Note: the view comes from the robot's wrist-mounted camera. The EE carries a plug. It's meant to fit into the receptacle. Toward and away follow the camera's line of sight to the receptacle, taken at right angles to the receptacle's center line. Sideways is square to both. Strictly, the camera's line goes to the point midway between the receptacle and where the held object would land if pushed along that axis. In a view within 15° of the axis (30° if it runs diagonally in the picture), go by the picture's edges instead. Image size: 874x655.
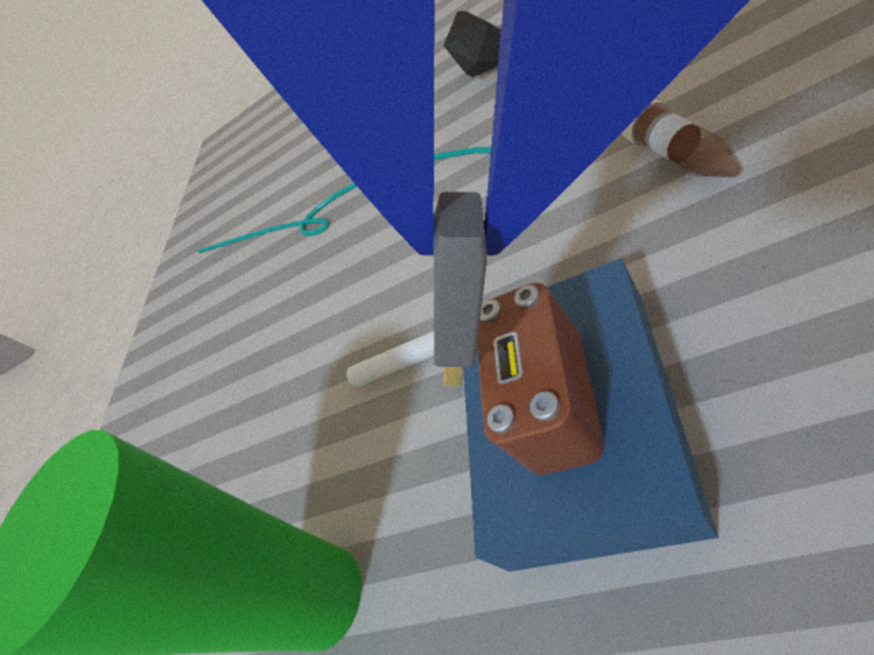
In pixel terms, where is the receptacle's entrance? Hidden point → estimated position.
(507, 357)
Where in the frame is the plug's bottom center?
(452, 367)
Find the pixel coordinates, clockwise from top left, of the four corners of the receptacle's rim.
(496, 340), (513, 334), (519, 375), (500, 381)
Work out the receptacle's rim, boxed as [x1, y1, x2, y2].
[496, 334, 519, 381]
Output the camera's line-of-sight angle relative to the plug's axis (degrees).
32.2
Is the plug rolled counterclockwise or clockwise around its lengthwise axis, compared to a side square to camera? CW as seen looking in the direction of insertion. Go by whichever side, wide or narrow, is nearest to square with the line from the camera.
counterclockwise
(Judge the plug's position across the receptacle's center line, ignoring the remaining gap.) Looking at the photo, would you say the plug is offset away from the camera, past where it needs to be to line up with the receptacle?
Yes
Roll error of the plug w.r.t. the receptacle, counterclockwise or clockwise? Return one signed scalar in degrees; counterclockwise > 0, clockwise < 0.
-1.1
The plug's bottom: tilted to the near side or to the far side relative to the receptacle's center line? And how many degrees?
19.8° to the far side
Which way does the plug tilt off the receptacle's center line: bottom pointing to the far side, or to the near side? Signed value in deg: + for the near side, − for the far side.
-19.8
